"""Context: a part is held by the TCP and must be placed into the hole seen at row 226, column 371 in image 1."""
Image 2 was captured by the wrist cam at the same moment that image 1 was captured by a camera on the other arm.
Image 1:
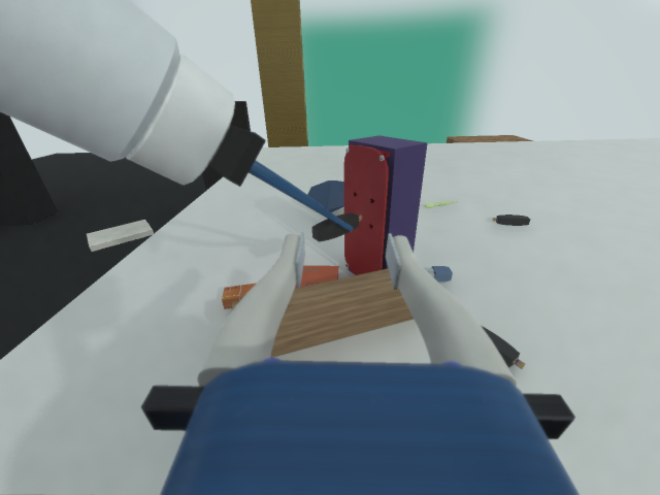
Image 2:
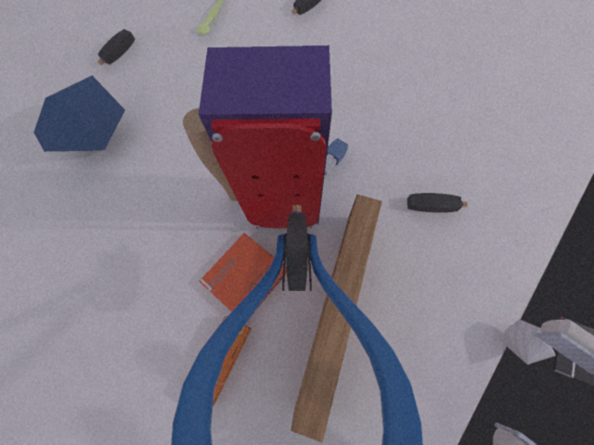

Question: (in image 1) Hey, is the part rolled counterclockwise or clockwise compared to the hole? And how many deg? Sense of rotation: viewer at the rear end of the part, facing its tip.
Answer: Can't tell exactly from this view: somewhere between 18° clockwise and 28° counterclockwise. I'd look again from closer, or from another side.

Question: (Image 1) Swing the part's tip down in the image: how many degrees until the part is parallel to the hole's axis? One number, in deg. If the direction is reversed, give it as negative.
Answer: +2

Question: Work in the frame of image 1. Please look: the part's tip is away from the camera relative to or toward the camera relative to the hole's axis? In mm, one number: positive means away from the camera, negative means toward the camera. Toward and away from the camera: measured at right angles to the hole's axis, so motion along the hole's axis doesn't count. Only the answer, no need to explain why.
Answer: -6

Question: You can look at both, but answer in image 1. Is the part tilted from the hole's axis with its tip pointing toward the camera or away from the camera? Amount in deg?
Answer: Toward, 1°

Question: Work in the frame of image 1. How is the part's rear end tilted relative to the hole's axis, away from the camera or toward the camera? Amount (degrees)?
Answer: Away, 1°
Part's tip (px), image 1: [361, 217]
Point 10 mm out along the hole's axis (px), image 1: [362, 229]
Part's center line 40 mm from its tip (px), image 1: [322, 231]
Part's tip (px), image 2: [297, 206]
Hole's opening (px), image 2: [297, 195]
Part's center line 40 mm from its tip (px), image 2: [297, 276]
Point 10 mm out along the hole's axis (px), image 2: [297, 210]
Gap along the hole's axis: 12 mm
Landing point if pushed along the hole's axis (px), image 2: [297, 186]
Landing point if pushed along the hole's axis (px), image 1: [371, 213]

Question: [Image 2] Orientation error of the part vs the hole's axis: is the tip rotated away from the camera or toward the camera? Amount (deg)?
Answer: Toward, 2°

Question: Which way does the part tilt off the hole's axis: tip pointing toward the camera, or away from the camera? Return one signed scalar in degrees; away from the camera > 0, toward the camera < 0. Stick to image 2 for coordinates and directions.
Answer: -2
